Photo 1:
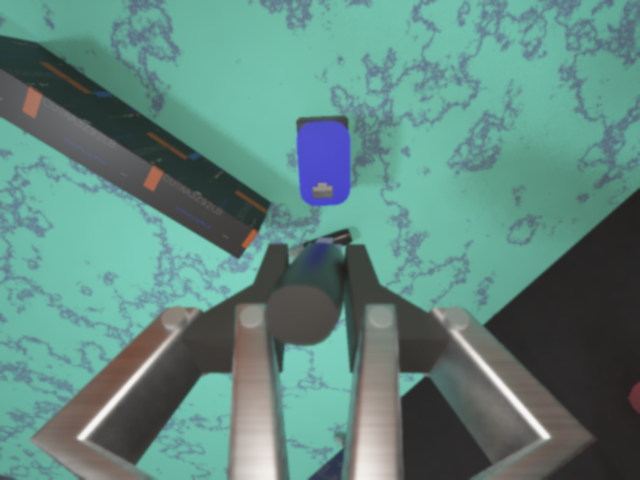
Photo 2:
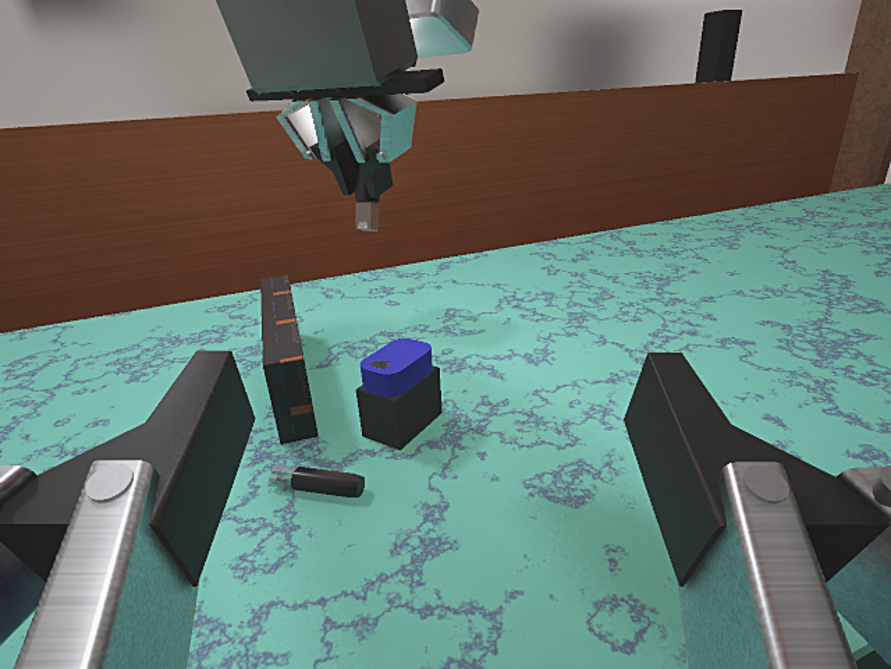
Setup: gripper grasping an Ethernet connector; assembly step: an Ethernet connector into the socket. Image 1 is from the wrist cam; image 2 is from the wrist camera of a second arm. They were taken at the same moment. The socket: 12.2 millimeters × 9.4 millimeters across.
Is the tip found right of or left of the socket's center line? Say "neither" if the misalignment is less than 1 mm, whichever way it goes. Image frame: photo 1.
neither
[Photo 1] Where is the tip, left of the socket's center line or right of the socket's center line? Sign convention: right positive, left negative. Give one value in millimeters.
-0.1
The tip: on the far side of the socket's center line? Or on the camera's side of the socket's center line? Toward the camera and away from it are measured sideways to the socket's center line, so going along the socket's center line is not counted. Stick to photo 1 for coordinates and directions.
camera's side
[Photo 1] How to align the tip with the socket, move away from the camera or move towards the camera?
away
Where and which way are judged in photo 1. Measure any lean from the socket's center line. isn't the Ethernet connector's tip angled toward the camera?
no
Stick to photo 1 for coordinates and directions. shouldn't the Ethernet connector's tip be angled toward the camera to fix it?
yes
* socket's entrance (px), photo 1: x=322, y=192
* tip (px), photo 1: x=325, y=252
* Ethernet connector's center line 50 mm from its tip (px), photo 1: x=305, y=303
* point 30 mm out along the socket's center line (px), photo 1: x=323, y=208
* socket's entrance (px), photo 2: x=379, y=364
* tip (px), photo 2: x=367, y=230
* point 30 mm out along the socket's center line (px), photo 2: x=374, y=321
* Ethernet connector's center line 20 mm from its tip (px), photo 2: x=367, y=193
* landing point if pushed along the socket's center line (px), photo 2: x=382, y=362
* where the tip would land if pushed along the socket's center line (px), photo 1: x=322, y=187
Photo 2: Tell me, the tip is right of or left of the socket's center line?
right
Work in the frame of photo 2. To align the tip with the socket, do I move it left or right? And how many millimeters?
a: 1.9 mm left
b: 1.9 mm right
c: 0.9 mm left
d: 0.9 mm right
a
